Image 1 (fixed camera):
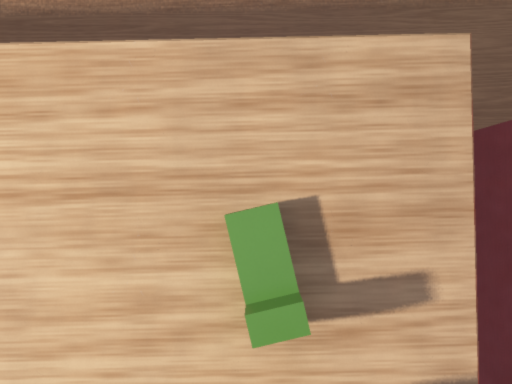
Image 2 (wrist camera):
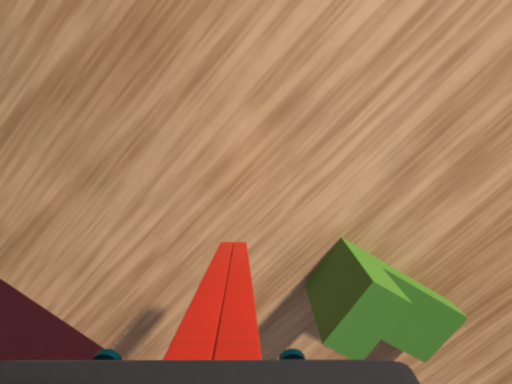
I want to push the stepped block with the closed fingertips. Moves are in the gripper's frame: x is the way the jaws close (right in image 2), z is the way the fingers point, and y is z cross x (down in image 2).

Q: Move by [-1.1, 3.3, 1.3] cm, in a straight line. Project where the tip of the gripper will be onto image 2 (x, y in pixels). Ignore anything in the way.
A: [216, 289]

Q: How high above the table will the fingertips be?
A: 3.2 cm

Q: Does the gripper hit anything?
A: No

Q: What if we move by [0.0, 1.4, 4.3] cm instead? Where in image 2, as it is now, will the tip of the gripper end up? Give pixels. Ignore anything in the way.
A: [239, 235]

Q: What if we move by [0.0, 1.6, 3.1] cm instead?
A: [238, 246]

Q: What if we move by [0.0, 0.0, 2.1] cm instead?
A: [236, 229]

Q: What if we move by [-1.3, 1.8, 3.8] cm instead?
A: [217, 245]

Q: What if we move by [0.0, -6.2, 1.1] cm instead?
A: [233, 112]

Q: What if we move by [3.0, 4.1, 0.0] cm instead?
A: [293, 318]

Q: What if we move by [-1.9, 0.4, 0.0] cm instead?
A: [194, 253]
